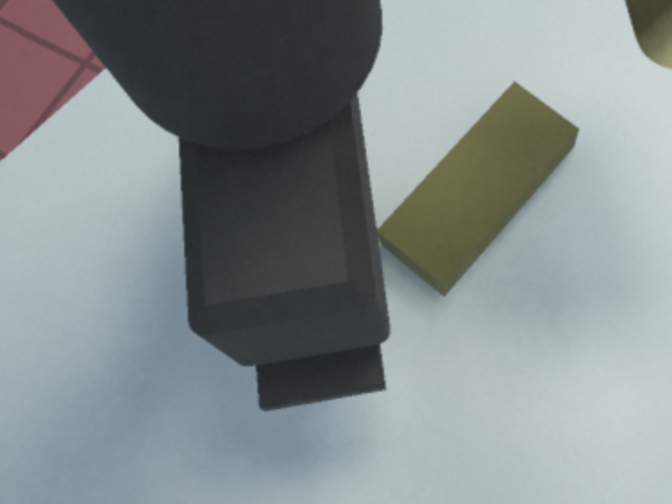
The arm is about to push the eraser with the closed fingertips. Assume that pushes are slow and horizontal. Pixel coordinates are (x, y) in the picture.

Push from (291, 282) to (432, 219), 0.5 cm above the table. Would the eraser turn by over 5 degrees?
No
